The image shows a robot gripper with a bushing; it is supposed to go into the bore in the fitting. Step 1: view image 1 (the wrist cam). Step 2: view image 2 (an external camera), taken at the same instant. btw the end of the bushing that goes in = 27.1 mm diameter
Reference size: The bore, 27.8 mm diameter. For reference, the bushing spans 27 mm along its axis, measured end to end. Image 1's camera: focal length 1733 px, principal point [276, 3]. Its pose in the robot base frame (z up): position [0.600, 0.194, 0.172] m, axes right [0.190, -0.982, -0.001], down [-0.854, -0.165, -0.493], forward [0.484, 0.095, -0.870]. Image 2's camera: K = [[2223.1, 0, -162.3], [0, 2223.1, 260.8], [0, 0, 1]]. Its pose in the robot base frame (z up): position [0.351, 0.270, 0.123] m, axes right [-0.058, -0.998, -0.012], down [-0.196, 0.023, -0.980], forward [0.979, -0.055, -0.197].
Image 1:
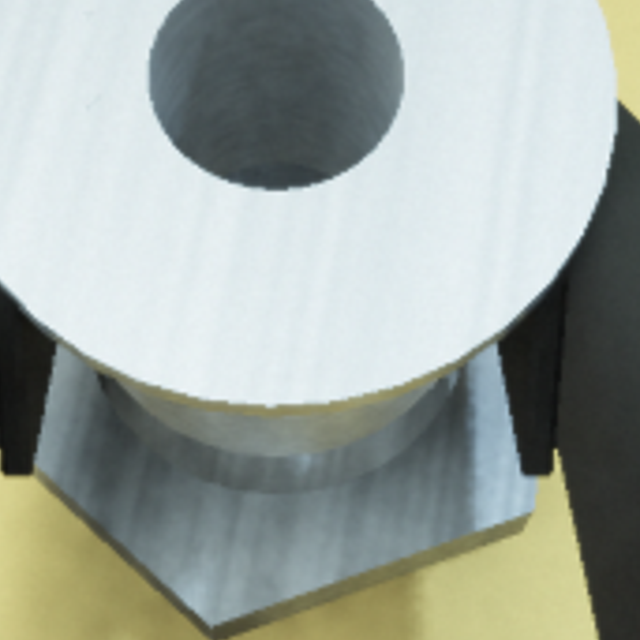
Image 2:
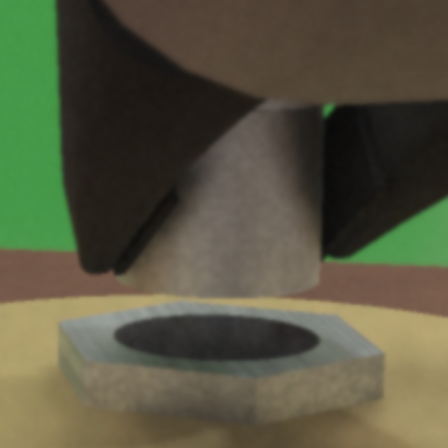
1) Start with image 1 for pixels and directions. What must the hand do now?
It's lined up and straight, so push it straight in.
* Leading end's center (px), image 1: [277, 256]
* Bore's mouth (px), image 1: [277, 298]
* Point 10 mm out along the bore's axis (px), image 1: [277, 246]
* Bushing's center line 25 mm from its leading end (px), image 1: [276, 89]
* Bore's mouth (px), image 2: [216, 336]
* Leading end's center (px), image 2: [217, 277]
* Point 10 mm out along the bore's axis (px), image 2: [217, 264]
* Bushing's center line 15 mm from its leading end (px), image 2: [219, 167]
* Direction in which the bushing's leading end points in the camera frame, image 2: [0.01, 0.98, 0.20]
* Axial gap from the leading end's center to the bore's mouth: 8.2 mm
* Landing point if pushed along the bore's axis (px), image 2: [216, 336]
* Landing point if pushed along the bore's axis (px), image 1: [277, 298]
